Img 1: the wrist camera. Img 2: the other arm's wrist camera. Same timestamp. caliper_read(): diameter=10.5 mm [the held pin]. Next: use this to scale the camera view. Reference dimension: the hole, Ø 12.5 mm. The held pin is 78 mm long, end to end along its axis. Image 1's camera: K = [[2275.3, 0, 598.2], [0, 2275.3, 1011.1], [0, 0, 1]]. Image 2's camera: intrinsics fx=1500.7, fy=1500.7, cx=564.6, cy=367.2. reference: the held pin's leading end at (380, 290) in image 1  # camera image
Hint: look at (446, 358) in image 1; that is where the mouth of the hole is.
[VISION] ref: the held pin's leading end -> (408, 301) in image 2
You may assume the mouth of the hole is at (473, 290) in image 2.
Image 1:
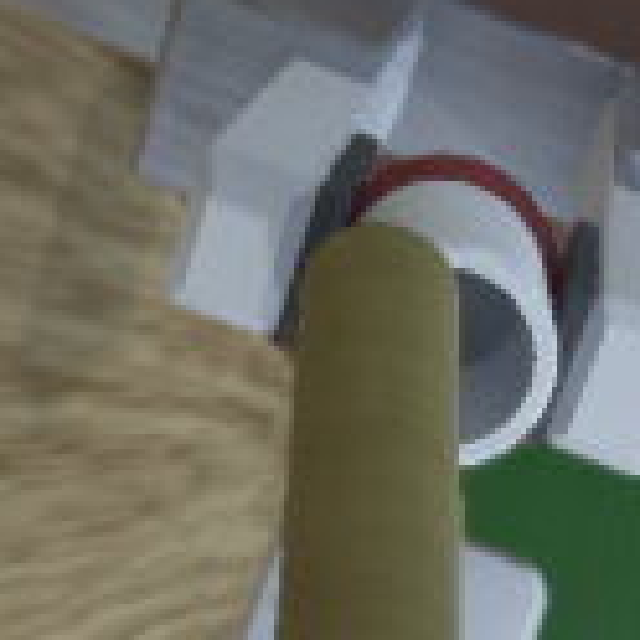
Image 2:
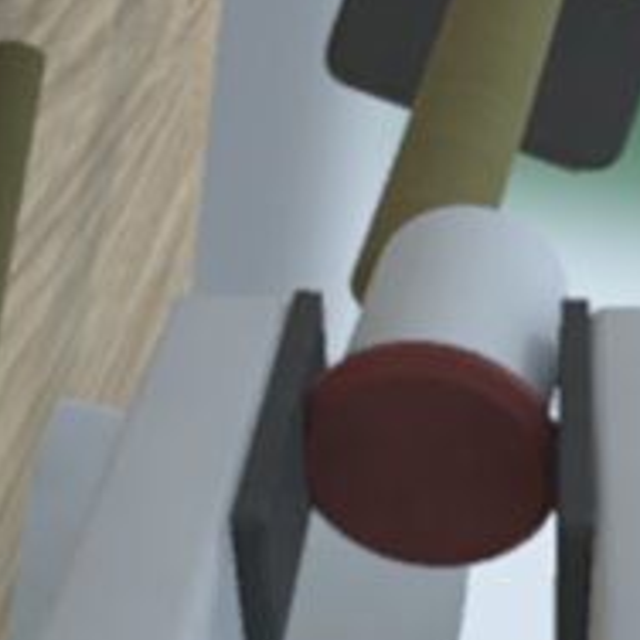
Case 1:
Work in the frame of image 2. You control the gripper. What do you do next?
Tilt the held pin's tail end 16 deg to the far side, pivoting on its tip. Shift the held pin 5 mm right and 5 mm to the near side. Then guide it straight in.
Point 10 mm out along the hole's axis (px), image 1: (448, 400)
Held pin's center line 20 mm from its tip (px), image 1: (374, 463)
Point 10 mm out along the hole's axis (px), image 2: (489, 229)
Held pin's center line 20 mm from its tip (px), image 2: (460, 143)
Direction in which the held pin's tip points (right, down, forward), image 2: [-0.17, 0.75, -0.63]
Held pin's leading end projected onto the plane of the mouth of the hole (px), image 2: (400, 323)
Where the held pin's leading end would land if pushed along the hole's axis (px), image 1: (380, 277)

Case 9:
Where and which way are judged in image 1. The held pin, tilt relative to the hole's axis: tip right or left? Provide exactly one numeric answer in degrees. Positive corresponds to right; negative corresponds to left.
1
